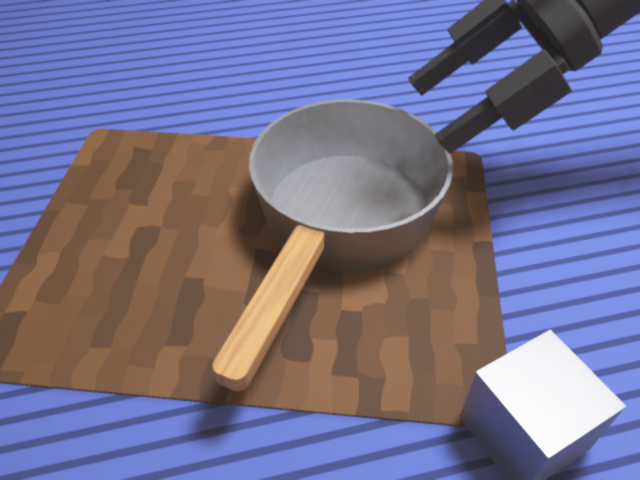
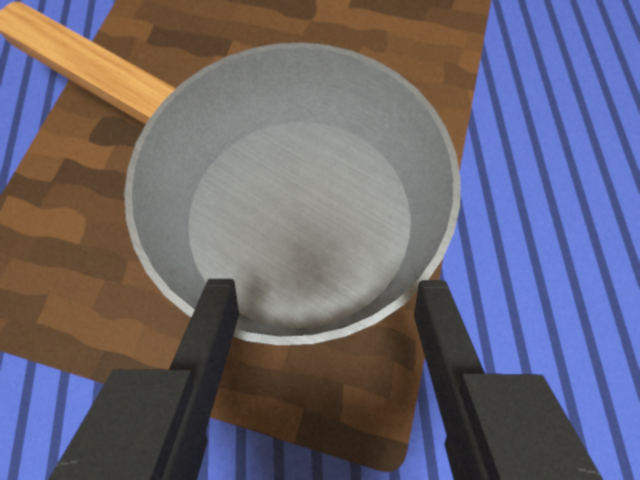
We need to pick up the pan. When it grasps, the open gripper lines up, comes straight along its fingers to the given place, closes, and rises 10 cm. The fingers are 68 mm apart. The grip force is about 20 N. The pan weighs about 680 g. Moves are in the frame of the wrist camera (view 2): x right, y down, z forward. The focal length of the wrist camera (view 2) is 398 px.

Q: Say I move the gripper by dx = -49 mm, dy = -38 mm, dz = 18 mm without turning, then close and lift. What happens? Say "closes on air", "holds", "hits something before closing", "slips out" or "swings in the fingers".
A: closes on air

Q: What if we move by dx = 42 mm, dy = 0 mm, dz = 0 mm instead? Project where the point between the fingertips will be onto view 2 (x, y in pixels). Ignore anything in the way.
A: (435, 298)

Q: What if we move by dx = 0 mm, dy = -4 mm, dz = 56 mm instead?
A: (324, 275)
